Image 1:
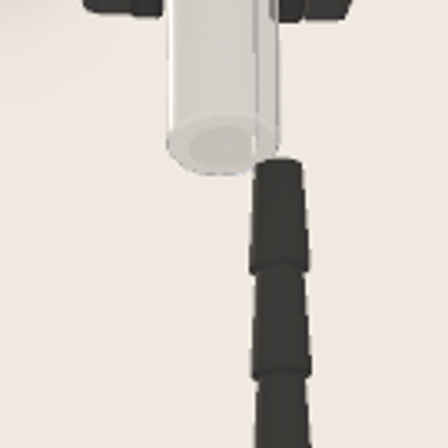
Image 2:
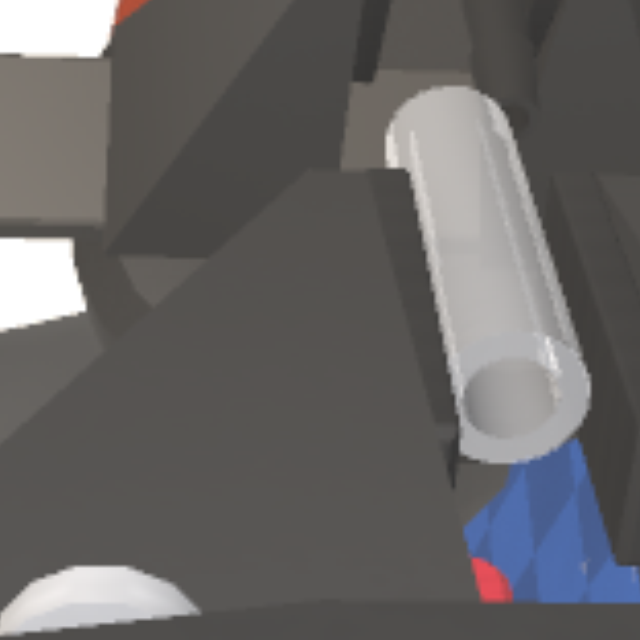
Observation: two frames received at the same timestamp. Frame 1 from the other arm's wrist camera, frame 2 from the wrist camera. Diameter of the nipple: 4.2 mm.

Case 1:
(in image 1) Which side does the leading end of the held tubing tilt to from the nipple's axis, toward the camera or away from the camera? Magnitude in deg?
9 degrees toward
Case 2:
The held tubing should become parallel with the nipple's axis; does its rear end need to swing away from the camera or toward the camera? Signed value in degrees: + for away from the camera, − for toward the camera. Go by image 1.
-9
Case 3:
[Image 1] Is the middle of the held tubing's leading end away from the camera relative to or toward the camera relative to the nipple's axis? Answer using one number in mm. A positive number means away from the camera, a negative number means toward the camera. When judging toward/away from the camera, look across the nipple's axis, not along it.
-1.7
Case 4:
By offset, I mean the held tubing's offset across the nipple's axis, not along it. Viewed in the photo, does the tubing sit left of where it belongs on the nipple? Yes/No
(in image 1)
Yes
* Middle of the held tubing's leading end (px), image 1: (222, 147)
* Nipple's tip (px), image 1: (278, 168)
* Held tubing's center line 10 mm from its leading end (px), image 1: (222, 9)
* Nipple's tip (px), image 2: (512, 119)
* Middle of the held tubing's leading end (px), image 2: (447, 142)
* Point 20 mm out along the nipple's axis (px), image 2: (546, 334)
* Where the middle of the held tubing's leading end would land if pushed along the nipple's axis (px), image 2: (446, 134)
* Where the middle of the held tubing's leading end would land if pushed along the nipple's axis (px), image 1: (223, 160)
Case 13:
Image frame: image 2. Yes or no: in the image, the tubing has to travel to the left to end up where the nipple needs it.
No
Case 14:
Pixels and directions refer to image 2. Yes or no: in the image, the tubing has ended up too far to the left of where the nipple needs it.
Yes
